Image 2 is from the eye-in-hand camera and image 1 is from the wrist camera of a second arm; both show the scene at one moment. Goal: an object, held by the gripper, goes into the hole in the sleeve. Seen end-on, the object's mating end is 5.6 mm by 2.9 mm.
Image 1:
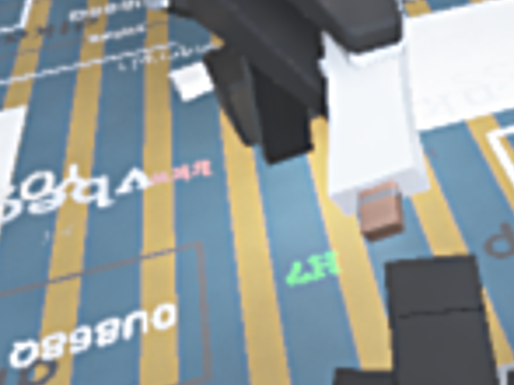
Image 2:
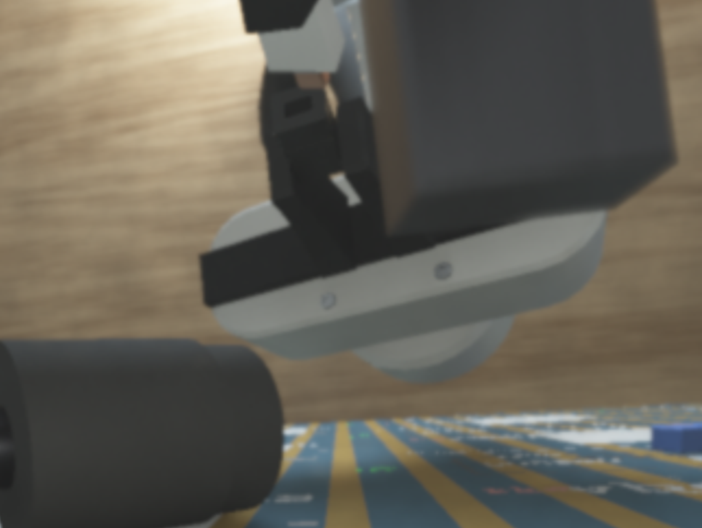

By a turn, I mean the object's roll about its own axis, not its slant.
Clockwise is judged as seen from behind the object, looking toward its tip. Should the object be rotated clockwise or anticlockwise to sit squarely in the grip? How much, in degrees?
22 deg anticlockwise
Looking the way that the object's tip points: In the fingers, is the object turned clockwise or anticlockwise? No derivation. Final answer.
Clockwise
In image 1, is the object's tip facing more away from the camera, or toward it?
Toward
